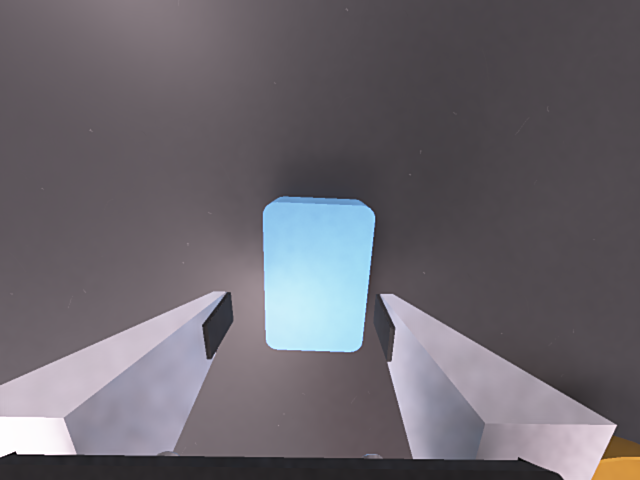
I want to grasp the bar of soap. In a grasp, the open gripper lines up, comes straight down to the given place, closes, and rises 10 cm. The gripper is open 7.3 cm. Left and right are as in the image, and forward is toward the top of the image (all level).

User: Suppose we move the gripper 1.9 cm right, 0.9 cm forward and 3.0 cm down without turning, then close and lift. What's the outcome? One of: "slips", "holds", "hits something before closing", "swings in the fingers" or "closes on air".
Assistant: hits something before closing

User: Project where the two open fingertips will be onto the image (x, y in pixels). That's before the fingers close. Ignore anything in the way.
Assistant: [278, 267] and [395, 269]

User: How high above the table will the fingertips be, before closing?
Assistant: 1.0 cm

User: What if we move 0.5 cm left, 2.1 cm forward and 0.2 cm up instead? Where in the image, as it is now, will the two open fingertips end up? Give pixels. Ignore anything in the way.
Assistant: [217, 269] and [367, 271]

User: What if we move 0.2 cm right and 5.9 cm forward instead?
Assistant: [224, 190] and [387, 192]

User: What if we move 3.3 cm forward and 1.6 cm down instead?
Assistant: [236, 235] and [371, 237]

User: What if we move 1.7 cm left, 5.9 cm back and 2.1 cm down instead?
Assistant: [227, 366] and [337, 368]
